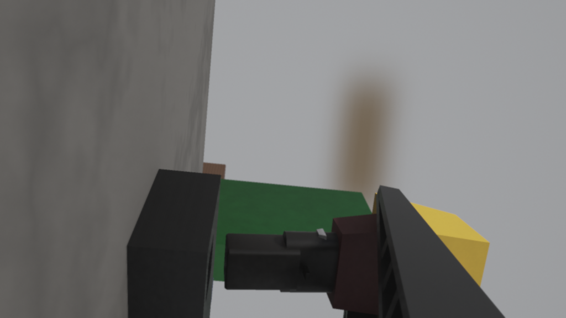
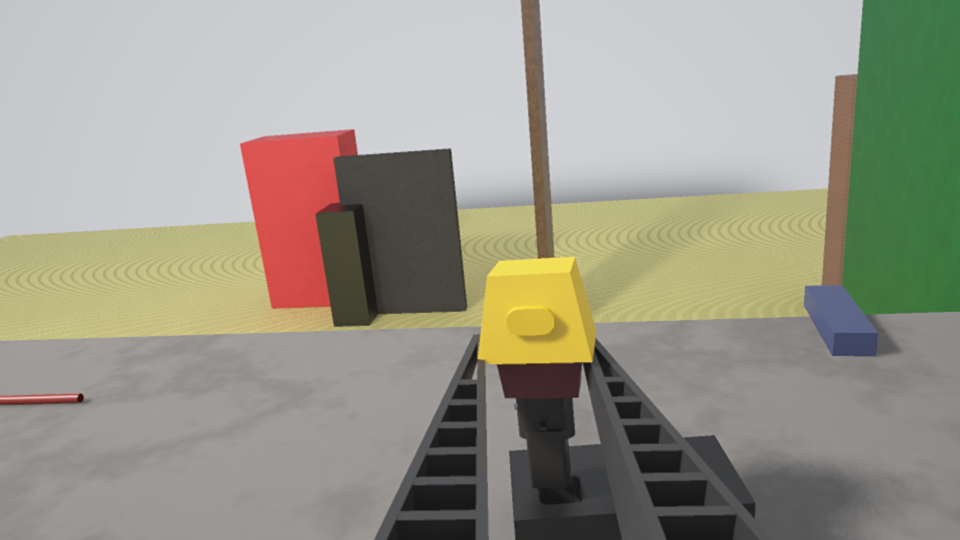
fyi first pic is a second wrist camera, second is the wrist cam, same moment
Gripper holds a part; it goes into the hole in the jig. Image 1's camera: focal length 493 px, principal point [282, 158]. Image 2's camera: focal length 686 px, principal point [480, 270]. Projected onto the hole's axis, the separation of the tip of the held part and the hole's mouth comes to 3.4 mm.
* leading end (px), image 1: [225, 260]
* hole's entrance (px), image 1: [209, 267]
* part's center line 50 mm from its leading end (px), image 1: [429, 264]
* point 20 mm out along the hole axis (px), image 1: [295, 274]
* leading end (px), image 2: [551, 479]
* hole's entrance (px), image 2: [560, 489]
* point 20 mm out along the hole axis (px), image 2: [556, 424]
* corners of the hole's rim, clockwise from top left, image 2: [537, 478], [578, 475], [584, 501], [541, 504]
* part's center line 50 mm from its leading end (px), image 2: [535, 301]
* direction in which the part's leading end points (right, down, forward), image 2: [0.10, 0.97, 0.22]
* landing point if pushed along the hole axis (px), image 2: [551, 489]
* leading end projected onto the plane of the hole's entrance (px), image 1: [210, 259]

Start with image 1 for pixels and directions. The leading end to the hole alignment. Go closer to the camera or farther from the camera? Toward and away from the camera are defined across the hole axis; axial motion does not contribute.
farther

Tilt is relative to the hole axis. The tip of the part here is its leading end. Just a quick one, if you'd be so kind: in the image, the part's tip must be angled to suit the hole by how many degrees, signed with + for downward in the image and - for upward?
-4°

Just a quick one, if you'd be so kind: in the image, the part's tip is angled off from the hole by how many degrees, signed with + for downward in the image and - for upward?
+4°

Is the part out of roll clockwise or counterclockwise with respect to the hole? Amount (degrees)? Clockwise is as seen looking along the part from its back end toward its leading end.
clockwise, 11°

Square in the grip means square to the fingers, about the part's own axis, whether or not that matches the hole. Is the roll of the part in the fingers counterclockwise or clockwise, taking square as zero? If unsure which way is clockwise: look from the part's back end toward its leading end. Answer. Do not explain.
clockwise

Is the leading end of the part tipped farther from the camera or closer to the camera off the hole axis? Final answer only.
closer

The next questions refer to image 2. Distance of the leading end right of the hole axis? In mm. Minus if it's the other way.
-2
